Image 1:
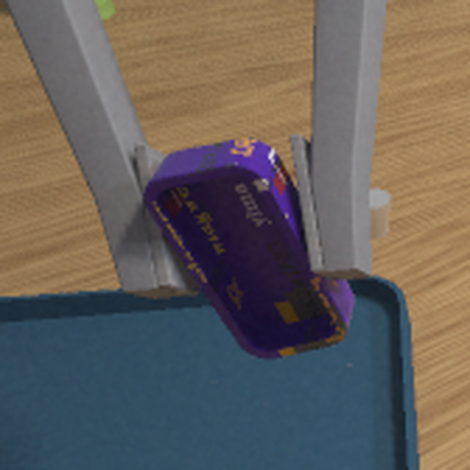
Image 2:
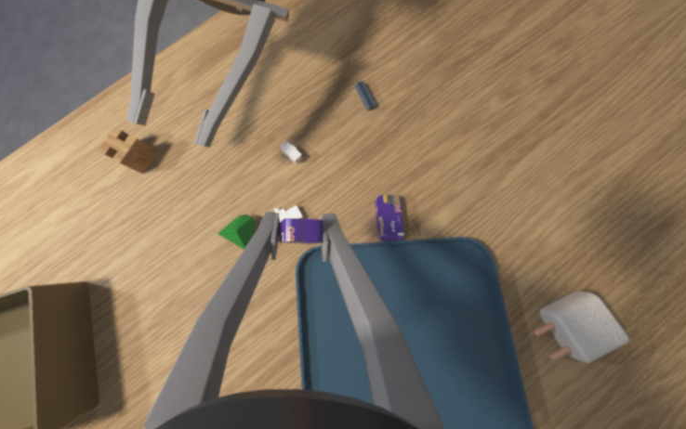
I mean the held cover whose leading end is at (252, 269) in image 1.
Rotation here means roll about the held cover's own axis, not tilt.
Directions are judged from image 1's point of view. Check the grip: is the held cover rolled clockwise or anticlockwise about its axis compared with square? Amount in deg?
8 deg anticlockwise
